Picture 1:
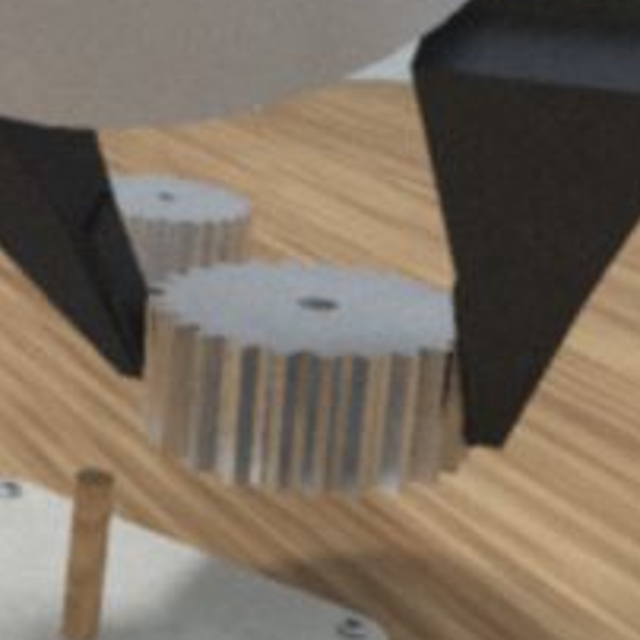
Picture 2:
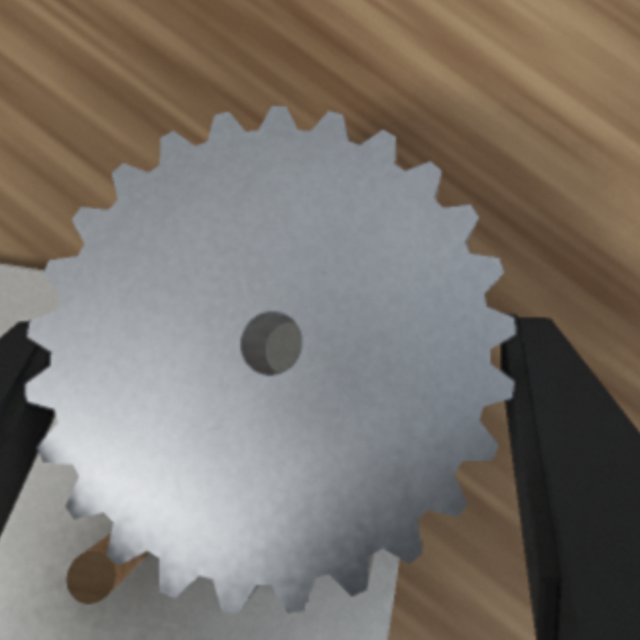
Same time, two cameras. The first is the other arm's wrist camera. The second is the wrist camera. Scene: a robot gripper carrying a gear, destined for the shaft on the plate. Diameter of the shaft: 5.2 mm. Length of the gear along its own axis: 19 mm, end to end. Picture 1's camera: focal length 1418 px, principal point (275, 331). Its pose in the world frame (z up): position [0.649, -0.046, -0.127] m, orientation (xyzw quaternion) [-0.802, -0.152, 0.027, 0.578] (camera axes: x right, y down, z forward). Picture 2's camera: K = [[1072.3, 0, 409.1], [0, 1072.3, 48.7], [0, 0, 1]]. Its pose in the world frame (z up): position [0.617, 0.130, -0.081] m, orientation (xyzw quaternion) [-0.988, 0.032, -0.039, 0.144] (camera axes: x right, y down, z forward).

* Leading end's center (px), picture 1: (306, 430)
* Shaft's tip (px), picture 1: (95, 477)
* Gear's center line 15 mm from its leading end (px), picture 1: (315, 328)
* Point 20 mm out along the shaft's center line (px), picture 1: (109, 334)
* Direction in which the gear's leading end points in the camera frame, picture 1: [-0.07, 0.95, 0.30]
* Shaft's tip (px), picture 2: (91, 577)
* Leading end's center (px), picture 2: (292, 349)
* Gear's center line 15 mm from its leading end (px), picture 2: (275, 344)
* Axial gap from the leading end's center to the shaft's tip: 4.0 mm
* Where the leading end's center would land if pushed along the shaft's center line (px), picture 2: (293, 349)
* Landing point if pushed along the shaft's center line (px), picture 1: (302, 456)
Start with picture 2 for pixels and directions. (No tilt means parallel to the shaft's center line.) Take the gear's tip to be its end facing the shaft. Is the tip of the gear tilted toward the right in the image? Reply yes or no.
yes
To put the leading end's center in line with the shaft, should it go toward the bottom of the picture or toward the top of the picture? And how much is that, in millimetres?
Down, 23.3 mm
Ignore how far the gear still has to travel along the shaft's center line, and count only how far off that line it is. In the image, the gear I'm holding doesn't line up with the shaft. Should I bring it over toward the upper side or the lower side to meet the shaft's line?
lower
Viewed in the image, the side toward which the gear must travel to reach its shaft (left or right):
Left
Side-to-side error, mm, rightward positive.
20.7 mm
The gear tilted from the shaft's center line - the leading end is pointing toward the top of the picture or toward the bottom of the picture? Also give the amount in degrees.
Down, 1°
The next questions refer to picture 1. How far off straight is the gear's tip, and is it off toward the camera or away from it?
2°, toward the camera
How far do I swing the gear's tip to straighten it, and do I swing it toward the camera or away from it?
2°, away from the camera
